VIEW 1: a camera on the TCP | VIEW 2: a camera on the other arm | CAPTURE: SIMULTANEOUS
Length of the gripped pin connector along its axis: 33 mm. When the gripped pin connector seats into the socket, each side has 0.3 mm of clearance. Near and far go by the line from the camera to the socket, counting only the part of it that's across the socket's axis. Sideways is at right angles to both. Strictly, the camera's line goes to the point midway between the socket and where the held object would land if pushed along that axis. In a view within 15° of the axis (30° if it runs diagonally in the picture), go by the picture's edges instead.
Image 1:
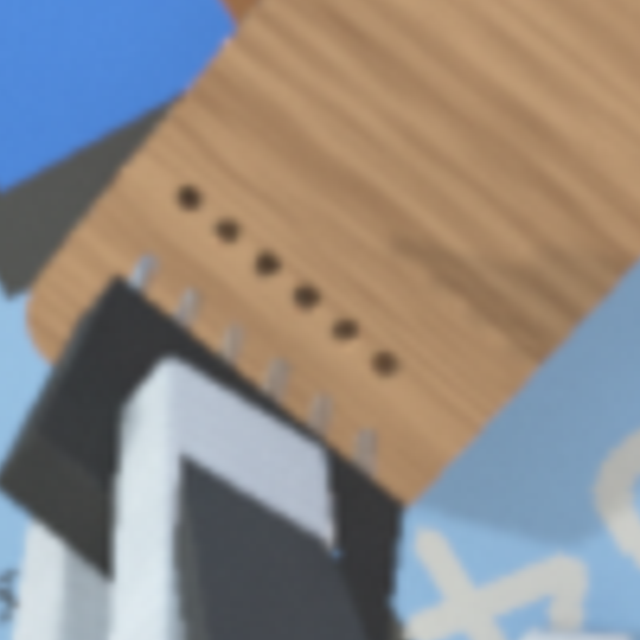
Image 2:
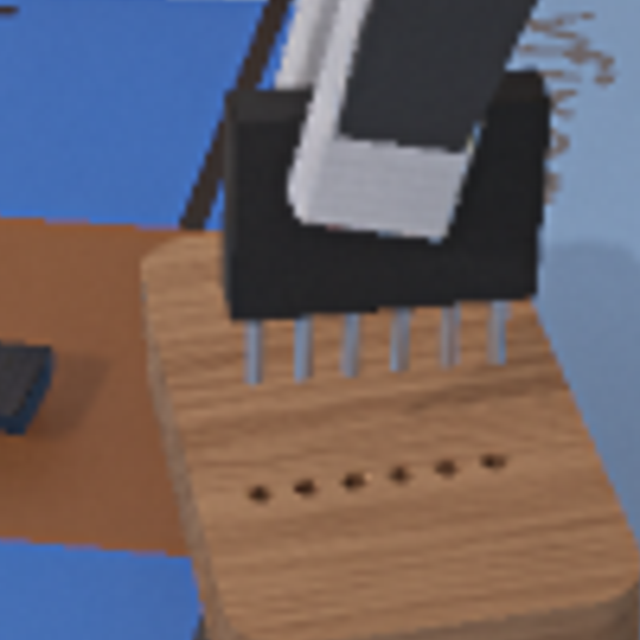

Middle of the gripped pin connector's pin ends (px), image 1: (258, 350)
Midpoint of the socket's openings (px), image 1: (286, 282)
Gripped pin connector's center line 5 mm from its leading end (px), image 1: (248, 380)
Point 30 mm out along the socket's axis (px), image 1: (220, 444)
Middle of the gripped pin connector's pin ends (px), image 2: (375, 369)
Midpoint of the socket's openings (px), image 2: (378, 476)
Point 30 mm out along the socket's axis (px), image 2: (371, 241)
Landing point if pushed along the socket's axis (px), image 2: (378, 476)
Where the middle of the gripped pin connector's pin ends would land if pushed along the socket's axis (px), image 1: (286, 282)
